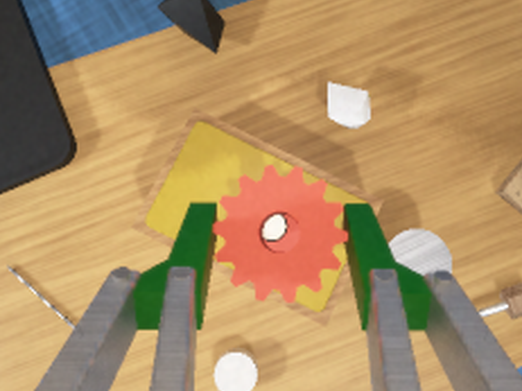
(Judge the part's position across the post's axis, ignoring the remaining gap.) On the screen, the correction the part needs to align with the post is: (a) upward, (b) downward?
(a) upward

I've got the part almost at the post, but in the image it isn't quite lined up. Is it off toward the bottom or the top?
bottom

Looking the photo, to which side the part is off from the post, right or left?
Right
